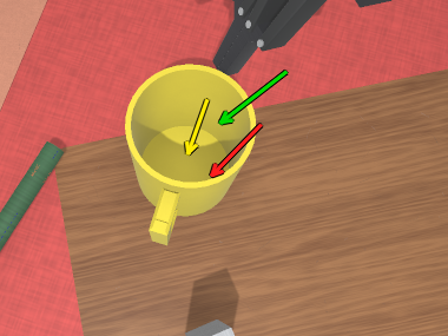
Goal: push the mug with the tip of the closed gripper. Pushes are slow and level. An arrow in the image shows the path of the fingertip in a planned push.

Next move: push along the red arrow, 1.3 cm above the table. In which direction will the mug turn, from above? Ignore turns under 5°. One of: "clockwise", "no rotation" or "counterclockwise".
clockwise
